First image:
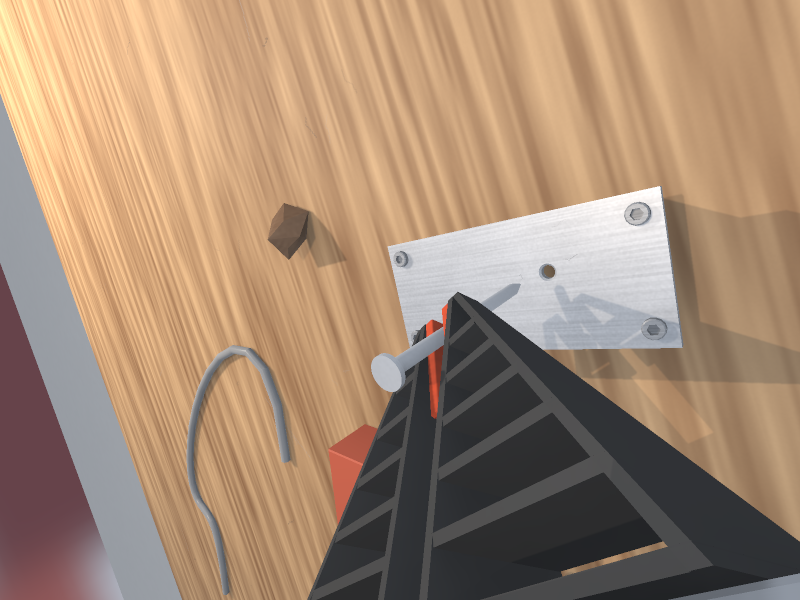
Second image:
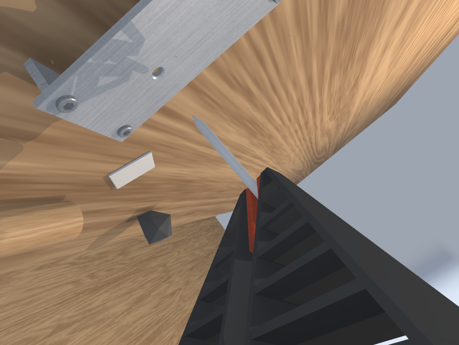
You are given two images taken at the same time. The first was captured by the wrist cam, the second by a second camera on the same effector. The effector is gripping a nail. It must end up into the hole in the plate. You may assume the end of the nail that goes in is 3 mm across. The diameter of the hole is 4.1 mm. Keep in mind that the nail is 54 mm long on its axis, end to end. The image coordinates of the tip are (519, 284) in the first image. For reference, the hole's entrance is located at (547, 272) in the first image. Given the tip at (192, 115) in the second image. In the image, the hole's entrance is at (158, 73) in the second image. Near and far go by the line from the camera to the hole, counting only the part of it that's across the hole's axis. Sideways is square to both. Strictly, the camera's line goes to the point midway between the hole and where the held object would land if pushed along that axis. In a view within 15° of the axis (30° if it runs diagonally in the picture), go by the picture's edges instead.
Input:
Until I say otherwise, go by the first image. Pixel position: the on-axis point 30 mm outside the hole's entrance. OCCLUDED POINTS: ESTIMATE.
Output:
(504, 295)

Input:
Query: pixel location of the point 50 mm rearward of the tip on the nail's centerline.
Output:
(399, 364)

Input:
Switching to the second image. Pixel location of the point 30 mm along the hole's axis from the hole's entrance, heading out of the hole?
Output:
(209, 137)

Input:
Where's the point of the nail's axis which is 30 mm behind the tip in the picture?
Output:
(251, 183)

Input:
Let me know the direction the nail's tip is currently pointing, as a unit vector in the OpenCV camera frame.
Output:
[-0.62, -0.73, 0.30]

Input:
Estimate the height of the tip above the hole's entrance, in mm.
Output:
20.2 mm

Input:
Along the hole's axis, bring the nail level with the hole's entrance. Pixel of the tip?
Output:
(159, 73)

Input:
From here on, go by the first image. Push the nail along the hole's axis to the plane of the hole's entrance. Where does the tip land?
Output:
(547, 270)

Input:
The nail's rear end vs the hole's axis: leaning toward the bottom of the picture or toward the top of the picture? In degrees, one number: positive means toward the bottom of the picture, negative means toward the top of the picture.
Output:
3

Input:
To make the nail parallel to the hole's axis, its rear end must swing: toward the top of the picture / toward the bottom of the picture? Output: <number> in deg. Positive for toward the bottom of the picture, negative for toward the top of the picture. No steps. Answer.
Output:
-3

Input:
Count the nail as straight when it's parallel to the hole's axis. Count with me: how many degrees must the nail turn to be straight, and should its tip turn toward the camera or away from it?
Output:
3 degrees, away from the camera.

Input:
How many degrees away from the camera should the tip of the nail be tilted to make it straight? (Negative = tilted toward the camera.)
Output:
3°

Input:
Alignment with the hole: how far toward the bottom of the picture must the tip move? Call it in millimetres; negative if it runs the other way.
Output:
0.6

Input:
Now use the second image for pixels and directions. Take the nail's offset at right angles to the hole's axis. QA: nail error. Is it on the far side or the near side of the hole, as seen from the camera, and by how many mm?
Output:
Far side, 0.6 mm
